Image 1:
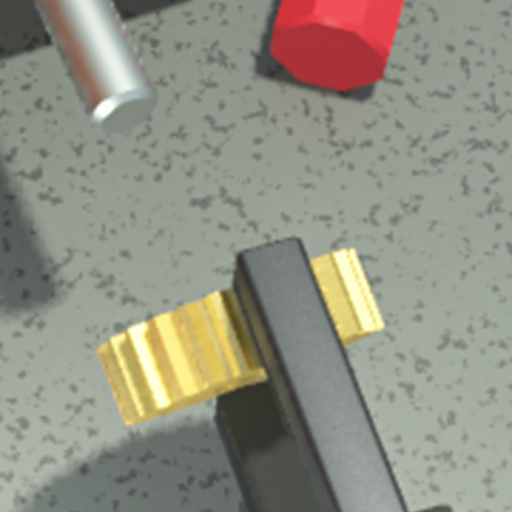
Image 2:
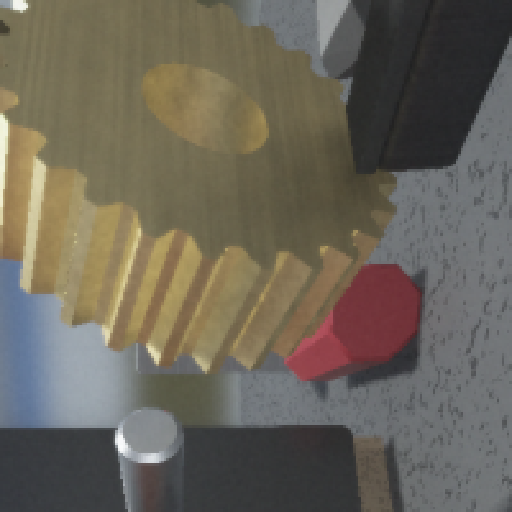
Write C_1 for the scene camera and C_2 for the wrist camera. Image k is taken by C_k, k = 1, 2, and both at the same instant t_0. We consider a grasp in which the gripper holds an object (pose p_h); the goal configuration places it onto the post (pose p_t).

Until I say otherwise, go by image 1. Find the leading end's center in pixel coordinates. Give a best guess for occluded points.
[224, 301]
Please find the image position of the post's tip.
[127, 115]
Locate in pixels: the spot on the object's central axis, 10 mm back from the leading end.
[244, 352]
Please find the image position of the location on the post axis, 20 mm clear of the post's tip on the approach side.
[168, 202]
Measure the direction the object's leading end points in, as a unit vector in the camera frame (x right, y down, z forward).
[-0.35, -0.93, 0.07]
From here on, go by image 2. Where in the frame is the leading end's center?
[166, 226]
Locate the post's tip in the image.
[149, 431]
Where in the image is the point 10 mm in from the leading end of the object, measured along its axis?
[191, 150]
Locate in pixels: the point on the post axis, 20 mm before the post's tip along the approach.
[143, 355]
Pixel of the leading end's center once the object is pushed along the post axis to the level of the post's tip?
[170, 419]
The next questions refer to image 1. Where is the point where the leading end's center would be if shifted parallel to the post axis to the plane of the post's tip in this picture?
[139, 123]
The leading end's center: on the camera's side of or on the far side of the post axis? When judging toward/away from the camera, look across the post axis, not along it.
Far side
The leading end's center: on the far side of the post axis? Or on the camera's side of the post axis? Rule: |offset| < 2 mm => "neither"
Far side
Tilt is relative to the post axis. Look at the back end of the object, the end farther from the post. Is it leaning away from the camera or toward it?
Away
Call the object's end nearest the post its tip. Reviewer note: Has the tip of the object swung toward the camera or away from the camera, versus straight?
The tip has swung 19° toward the camera.
